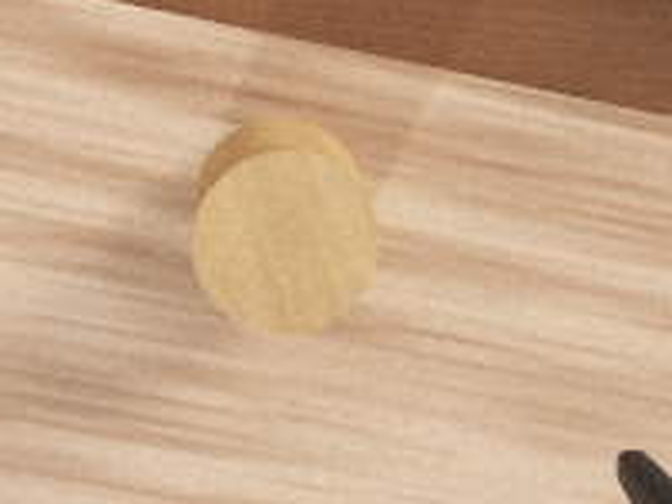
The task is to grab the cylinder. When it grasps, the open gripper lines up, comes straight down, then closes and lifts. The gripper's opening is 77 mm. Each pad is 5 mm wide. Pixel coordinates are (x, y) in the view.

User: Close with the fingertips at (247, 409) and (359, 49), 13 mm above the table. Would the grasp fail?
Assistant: No
